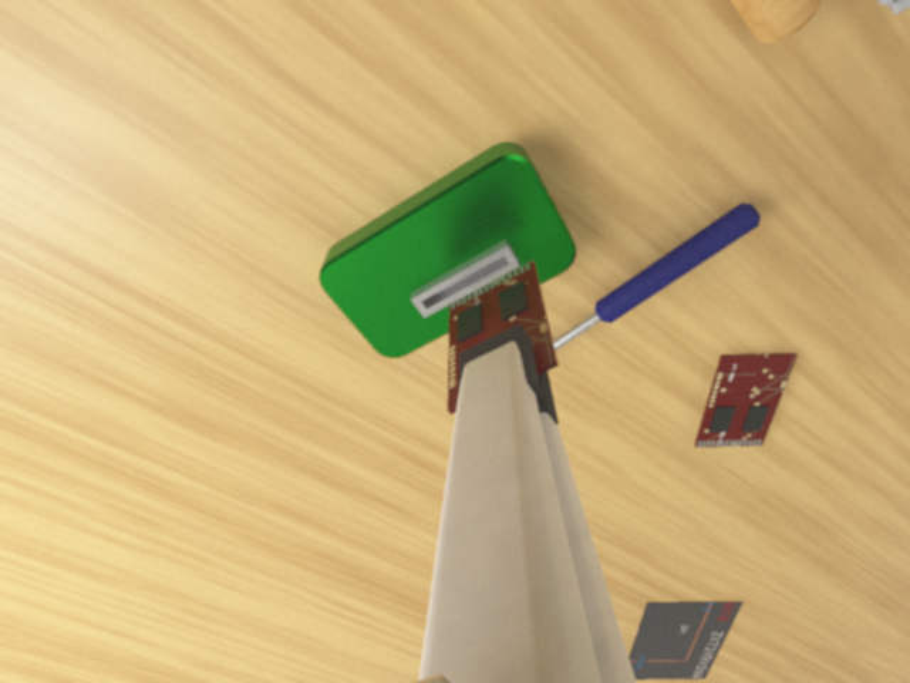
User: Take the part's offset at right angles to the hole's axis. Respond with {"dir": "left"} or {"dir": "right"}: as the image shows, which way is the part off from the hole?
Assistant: {"dir": "right"}
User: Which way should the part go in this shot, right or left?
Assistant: It should go left.
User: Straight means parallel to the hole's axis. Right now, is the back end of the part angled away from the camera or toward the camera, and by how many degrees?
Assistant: Away from the camera, 1.9 degrees
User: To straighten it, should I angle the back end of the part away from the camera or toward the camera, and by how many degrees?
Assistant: Toward the camera, 1.9 degrees
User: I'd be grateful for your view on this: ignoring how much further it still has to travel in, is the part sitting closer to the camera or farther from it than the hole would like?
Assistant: closer
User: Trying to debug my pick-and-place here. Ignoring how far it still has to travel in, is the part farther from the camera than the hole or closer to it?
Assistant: Closer
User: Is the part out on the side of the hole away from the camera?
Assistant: No
